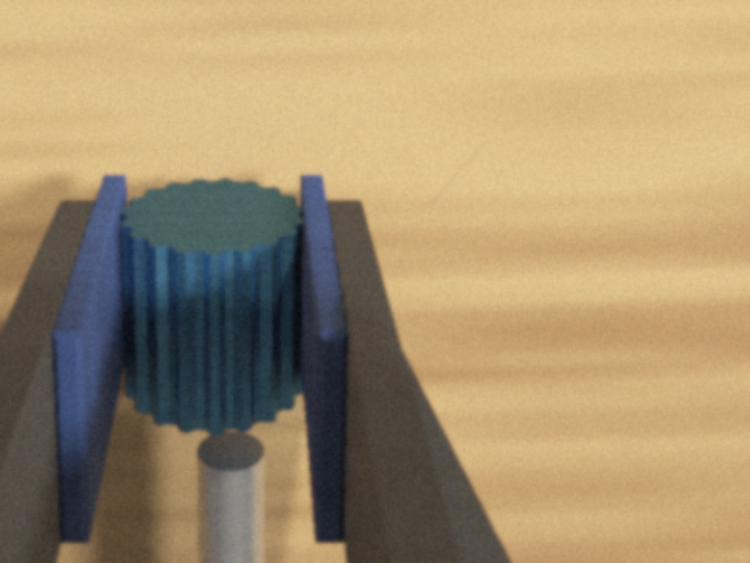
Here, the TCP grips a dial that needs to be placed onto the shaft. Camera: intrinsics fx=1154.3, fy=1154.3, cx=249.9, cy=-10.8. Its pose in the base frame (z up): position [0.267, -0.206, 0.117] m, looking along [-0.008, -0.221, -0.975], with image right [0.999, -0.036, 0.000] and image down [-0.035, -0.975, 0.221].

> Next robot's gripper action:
Shift the dial 1.6 mm right and 1.1 mm closer to the camera. Then slide it straight on.
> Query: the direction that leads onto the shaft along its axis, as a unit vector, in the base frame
[-0.04, -1.00, 0.00]
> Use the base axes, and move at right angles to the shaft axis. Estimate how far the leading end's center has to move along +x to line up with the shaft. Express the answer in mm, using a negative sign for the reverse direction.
1.6
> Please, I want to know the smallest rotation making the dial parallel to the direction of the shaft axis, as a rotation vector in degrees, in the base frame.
[0, 0, 0]
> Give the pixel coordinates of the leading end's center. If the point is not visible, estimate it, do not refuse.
[214, 381]
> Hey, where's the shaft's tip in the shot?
[230, 450]
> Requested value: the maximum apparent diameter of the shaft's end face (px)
67
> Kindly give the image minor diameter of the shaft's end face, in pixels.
41
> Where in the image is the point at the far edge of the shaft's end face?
[230, 430]
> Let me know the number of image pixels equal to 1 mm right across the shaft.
10.1
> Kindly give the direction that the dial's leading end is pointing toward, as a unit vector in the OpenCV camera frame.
[0.00, 0.98, 0.22]
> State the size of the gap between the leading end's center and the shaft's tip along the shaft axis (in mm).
6.9
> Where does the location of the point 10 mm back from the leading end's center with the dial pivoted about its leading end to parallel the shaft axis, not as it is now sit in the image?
[213, 288]
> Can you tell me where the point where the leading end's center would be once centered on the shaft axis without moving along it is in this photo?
[230, 387]
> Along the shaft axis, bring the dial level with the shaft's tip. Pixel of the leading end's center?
[214, 444]
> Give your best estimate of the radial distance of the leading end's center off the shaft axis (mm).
1.9
